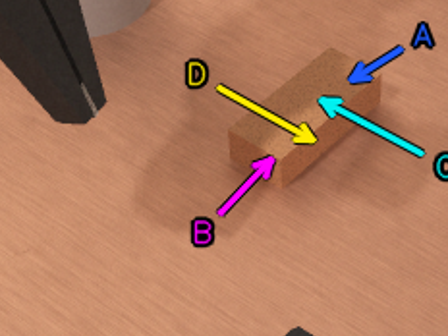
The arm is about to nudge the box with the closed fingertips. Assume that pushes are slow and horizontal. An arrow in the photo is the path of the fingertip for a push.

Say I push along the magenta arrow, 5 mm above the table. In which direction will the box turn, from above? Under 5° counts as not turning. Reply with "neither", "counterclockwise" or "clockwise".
neither
